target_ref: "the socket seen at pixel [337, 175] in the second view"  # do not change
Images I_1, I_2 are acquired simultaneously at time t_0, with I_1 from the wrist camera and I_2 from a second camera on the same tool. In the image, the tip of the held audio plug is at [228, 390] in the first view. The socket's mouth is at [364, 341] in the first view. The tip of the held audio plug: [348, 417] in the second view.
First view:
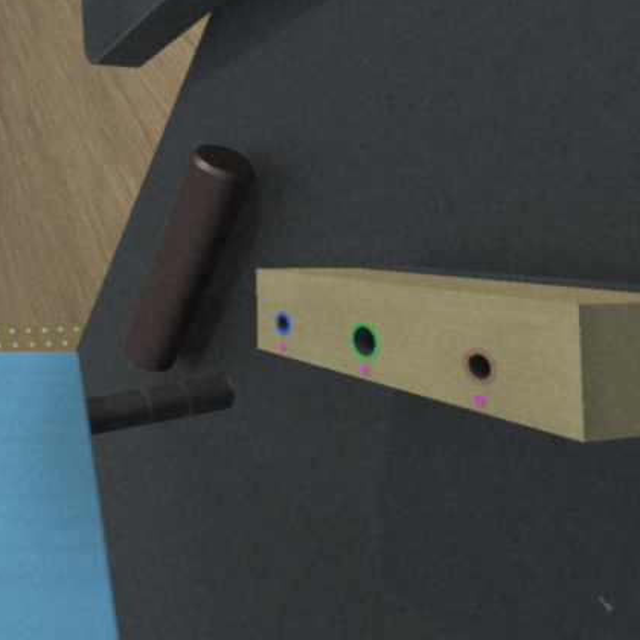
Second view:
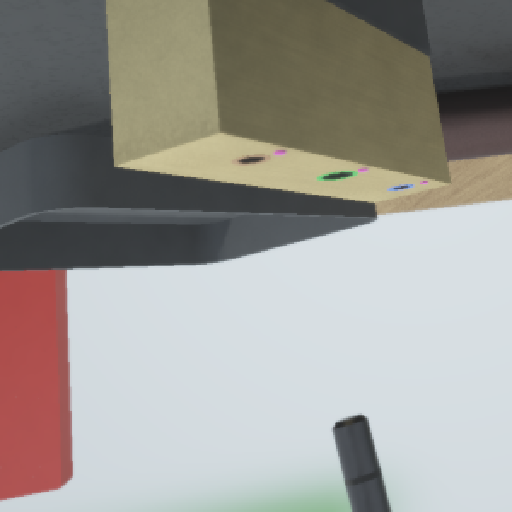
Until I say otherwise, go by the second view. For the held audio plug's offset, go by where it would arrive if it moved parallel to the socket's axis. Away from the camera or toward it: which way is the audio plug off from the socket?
toward

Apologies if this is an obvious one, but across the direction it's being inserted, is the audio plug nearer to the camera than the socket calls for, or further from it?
nearer

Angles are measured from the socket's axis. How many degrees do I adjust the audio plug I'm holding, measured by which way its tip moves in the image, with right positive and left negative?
7°

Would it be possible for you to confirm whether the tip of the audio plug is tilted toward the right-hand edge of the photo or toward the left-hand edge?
It is tilted toward the left-hand edge.
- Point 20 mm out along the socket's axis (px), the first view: [288, 344]
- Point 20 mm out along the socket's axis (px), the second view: [350, 274]
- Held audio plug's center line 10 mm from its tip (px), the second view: [363, 479]
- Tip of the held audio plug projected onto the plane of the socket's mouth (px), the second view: [316, 162]
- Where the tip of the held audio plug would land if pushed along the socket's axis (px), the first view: [421, 377]
